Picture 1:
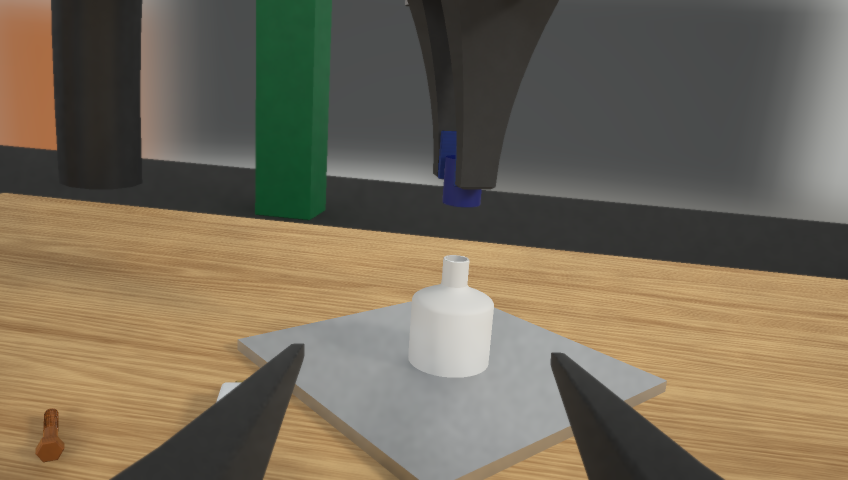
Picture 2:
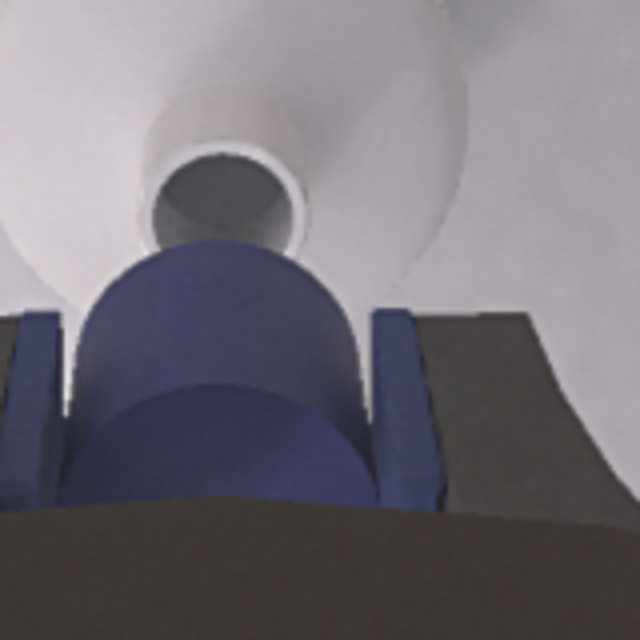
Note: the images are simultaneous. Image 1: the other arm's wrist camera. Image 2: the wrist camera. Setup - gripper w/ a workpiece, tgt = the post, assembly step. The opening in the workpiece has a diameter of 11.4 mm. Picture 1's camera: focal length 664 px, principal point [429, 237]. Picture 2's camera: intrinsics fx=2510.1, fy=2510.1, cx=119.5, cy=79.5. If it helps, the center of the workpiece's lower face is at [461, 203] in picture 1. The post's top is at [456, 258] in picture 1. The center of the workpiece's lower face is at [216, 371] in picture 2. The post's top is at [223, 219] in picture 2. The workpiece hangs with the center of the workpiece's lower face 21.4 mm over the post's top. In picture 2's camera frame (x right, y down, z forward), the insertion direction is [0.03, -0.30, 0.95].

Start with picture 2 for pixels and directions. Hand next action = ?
It's lined up and straight, so slide it straight on.
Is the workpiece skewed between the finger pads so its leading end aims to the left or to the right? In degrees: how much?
0 degrees
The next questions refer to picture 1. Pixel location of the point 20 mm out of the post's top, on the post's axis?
[460, 207]
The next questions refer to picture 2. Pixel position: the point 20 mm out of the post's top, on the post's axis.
[225, 360]
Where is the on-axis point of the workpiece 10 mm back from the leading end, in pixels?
[217, 460]
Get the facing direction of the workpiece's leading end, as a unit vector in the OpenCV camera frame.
[0.03, -0.30, 0.95]
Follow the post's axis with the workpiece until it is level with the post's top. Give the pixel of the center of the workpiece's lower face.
[215, 218]
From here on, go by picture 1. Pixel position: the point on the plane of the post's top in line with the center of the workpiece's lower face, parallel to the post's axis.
[456, 258]
